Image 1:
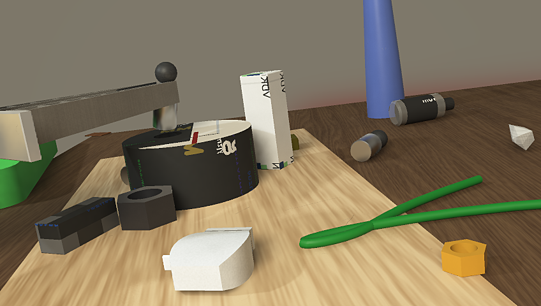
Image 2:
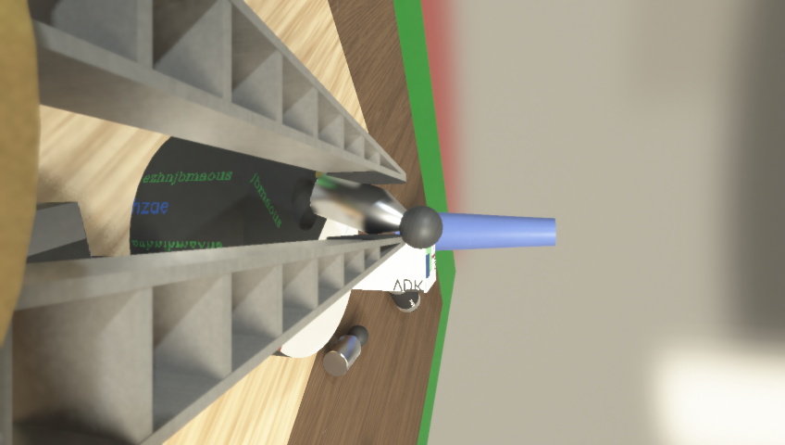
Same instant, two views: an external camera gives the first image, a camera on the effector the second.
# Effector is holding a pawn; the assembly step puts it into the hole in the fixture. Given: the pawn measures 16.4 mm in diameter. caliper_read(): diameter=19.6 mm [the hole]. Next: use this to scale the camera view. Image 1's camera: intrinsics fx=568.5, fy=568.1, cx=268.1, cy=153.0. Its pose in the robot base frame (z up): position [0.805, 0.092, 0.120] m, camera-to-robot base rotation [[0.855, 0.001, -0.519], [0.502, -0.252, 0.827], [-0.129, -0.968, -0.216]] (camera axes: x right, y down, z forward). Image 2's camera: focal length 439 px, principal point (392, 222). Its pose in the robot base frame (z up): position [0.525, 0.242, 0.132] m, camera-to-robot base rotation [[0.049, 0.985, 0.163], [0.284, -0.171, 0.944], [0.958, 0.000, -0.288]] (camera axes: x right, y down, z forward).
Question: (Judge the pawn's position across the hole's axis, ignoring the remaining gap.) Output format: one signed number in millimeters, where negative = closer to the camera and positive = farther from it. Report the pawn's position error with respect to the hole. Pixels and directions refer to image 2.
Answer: 1.9
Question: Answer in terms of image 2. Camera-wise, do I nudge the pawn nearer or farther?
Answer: nearer
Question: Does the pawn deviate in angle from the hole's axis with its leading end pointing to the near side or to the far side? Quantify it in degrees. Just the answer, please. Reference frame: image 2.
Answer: 3 deg to the far side
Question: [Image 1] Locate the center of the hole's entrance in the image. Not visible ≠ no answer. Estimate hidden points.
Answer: (167, 134)
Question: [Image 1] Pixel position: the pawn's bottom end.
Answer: (164, 126)
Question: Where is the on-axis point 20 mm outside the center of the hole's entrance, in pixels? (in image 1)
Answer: (162, 106)
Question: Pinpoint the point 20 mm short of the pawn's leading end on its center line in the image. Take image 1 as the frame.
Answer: (165, 99)
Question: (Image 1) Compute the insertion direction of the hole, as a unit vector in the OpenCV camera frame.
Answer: [0.13, 0.97, 0.22]
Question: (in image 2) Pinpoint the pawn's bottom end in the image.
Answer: (322, 192)
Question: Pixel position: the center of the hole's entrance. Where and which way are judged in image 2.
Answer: (305, 203)
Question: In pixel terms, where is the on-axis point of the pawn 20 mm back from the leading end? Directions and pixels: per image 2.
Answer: (371, 209)
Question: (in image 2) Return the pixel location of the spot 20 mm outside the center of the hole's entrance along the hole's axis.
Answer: (357, 202)
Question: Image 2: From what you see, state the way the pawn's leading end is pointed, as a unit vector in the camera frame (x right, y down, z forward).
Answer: [-0.90, -0.32, 0.30]
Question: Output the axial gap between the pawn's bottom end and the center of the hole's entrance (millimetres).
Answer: 5.8
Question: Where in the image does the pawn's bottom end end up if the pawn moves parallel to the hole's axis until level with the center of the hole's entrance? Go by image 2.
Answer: (308, 192)
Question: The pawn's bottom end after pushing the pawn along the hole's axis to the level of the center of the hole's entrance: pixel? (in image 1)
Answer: (165, 134)
